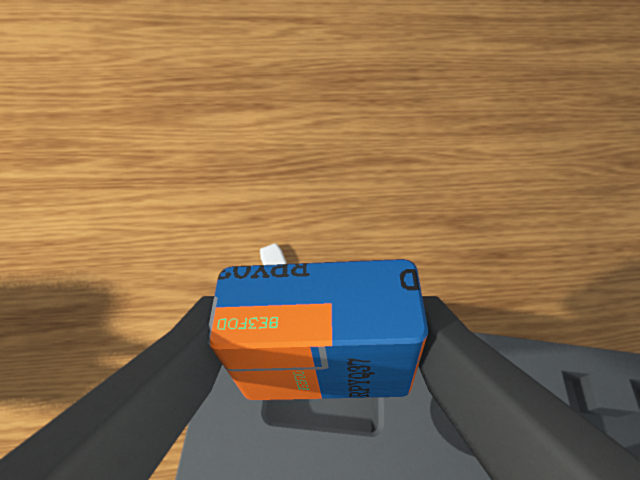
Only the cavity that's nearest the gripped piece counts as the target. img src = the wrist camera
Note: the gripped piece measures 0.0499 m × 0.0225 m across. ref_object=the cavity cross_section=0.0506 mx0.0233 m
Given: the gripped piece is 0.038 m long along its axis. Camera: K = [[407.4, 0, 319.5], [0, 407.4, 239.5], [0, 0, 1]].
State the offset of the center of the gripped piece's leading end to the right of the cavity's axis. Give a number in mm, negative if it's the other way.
-9.4
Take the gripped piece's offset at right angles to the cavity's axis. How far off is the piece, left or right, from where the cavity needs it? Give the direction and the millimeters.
9.4 mm left
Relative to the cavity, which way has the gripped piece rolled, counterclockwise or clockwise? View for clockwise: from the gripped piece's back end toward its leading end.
counterclockwise
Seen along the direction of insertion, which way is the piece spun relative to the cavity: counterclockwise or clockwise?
It's spun counterclockwise.
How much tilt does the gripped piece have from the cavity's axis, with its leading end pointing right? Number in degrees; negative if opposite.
12
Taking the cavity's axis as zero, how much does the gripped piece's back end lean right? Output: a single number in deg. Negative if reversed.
-12
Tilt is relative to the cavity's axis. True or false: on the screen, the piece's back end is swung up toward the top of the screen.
True
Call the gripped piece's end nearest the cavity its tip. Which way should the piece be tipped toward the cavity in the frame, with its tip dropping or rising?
rising
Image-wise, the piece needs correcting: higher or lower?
Higher
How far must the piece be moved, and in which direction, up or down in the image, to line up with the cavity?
2.8 mm up
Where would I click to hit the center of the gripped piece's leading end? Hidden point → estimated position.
(326, 362)
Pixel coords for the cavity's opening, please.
(324, 398)
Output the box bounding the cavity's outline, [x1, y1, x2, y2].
[264, 366, 379, 432]
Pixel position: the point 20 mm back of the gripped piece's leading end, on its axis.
(321, 333)
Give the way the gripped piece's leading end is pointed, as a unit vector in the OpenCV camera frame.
[0.08, 0.62, 0.78]
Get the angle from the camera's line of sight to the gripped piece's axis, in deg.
22
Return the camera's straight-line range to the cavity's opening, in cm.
19.7 cm
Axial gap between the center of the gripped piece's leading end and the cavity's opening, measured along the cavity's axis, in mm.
Unclear when looking along the axis: roughly 62 to 83 mm. A look from the side would settle it.
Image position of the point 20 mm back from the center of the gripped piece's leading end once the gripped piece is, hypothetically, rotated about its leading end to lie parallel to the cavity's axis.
(337, 340)
